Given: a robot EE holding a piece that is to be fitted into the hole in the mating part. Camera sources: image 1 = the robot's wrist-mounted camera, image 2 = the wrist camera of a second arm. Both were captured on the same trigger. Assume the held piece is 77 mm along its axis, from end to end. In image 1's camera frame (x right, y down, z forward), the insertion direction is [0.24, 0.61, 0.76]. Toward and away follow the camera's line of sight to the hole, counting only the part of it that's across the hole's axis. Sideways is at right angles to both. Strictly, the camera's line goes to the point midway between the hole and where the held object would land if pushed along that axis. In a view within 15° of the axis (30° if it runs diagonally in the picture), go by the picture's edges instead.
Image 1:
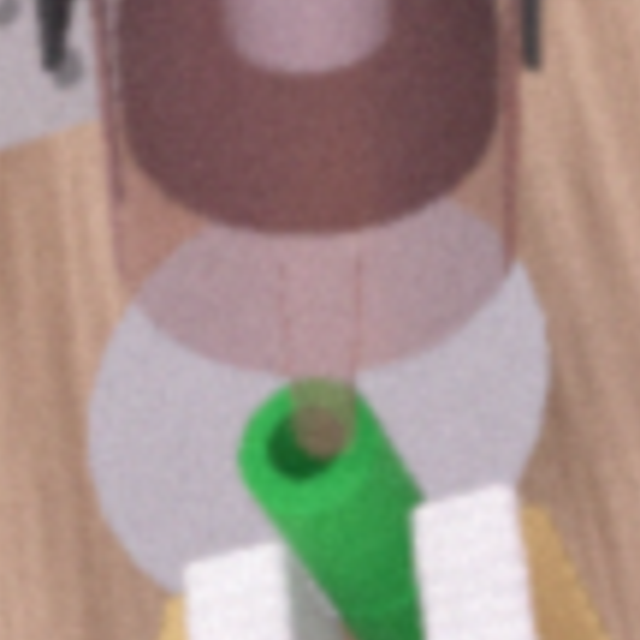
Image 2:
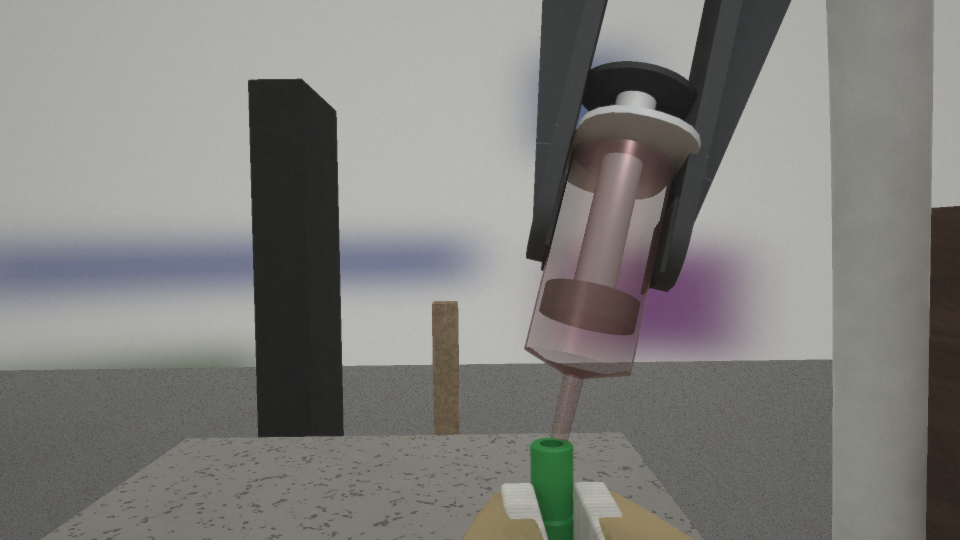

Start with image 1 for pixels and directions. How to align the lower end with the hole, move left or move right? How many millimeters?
Left, 1.2 mm
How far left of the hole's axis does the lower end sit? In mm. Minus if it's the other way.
-1.2
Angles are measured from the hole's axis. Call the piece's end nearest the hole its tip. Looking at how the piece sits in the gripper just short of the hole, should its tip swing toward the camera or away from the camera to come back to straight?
Its tip should swing 8° away from the camera.
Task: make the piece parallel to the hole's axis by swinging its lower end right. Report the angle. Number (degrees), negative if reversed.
20
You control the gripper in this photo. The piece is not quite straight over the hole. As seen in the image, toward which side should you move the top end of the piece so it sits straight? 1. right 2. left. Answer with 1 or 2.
2
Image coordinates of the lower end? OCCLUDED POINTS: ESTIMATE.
[325, 433]
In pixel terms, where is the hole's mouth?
[305, 442]
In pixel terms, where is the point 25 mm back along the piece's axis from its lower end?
[310, 98]
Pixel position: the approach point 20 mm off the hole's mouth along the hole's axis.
[196, 275]
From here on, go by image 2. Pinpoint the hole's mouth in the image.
[551, 443]
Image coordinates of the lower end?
[558, 439]
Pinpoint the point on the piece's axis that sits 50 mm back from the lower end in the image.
[611, 208]
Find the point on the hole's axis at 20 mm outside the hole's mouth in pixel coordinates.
[550, 343]
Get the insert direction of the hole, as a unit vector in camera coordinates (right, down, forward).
[0.01, 1.00, 0.04]
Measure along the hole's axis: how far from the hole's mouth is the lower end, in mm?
0.8 mm
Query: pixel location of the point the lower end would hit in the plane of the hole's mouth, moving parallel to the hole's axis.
[558, 443]
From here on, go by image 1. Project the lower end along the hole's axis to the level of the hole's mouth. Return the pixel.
[329, 439]
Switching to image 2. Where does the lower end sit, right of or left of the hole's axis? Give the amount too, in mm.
Right, 1.5 mm
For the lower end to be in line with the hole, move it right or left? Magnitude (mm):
Left, 1.5 mm
